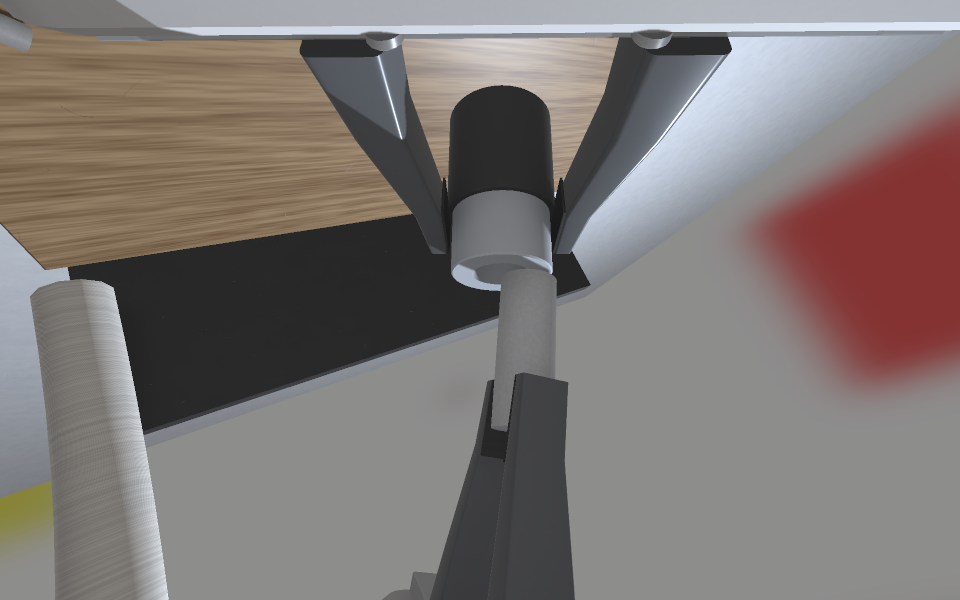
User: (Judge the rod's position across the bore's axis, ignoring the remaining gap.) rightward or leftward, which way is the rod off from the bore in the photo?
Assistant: rightward
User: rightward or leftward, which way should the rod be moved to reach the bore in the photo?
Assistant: leftward
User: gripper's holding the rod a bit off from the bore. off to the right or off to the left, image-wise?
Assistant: to the right
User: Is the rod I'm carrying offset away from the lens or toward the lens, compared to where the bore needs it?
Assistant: It's offset away from the lens.
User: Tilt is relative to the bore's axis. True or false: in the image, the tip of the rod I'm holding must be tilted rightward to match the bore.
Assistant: False
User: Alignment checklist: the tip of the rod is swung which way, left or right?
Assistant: right
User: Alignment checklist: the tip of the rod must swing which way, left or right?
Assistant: left
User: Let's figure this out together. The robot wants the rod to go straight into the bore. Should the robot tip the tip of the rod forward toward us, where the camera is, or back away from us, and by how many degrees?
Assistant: Forward toward us, 5.0 degrees.
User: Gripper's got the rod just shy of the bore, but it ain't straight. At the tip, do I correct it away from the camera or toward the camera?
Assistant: Toward
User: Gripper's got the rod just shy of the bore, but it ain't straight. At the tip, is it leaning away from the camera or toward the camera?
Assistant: Away
